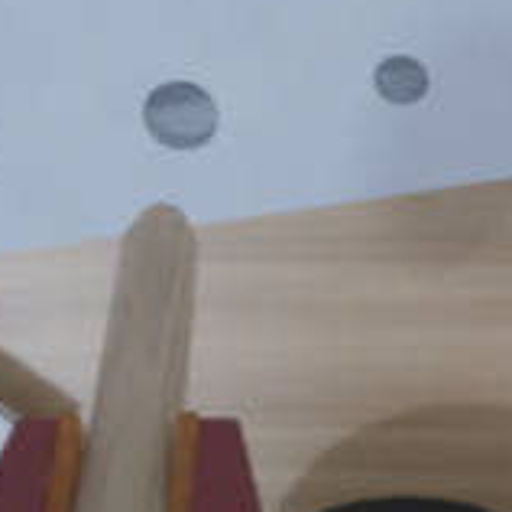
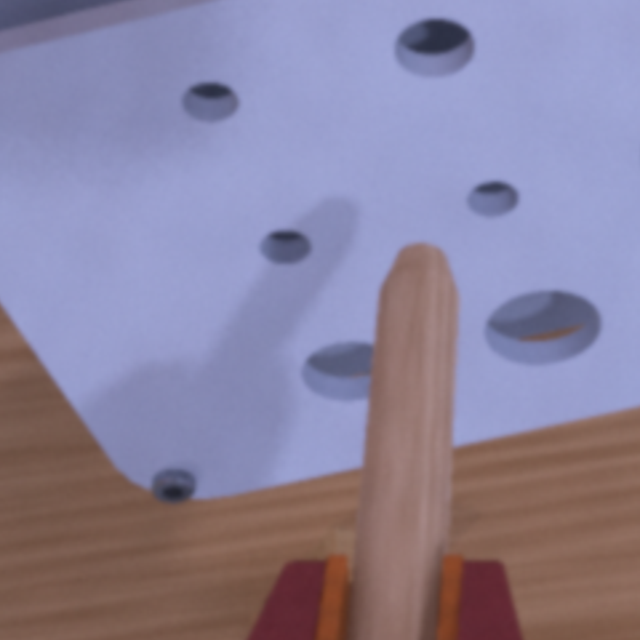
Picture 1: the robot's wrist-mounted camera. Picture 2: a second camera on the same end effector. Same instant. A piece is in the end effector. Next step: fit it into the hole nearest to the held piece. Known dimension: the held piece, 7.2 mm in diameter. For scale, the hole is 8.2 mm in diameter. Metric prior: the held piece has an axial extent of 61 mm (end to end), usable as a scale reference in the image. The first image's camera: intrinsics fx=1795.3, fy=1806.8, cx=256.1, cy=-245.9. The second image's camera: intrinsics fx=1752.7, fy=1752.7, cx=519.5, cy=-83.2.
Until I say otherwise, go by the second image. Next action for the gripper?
Swing the piece's back end 6 deg right, pivoting on its tip. Move the piece 2 mm right and 2 mm to the near side. Then slide it straight in.
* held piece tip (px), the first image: (163,224)
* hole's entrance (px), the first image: (180,115)
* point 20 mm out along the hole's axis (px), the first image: (147,216)
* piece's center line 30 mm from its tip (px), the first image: (134,437)
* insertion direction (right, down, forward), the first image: [0.12, -0.29, 0.95]
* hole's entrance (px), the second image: (434,48)
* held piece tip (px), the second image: (421,259)
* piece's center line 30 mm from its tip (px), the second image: (399,564)
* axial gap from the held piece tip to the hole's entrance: 25 mm
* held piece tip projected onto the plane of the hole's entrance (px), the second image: (411,67)
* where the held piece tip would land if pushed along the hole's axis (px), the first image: (203,96)
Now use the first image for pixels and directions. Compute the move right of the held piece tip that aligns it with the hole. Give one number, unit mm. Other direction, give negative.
-2
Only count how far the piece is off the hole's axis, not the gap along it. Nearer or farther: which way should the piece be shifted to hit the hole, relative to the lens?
Farther
